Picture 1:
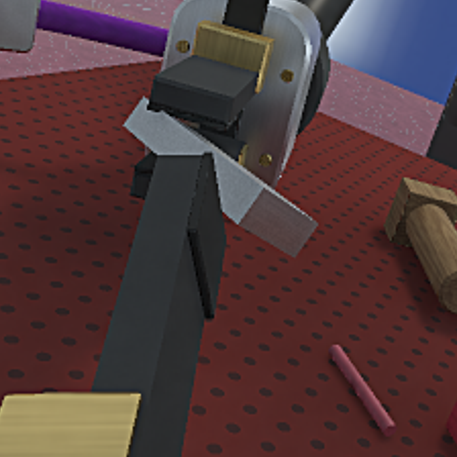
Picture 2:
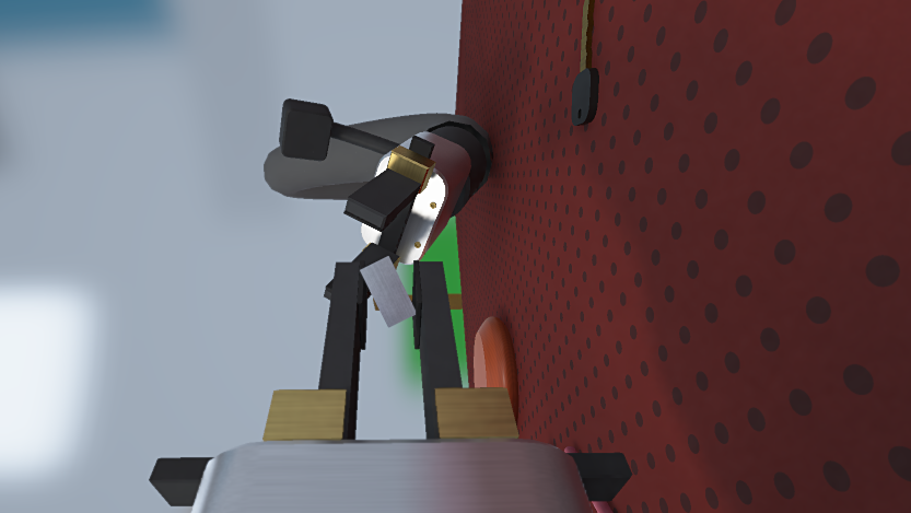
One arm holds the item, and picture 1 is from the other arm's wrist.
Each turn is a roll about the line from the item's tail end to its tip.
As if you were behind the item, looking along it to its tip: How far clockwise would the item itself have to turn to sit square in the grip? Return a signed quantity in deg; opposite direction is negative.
26
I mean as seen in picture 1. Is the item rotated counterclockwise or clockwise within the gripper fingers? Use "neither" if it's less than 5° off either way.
clockwise
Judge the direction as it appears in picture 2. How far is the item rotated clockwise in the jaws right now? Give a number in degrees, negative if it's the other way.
-26
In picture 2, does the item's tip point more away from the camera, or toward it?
away
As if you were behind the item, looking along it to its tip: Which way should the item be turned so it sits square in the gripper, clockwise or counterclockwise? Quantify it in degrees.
clockwise, 26°
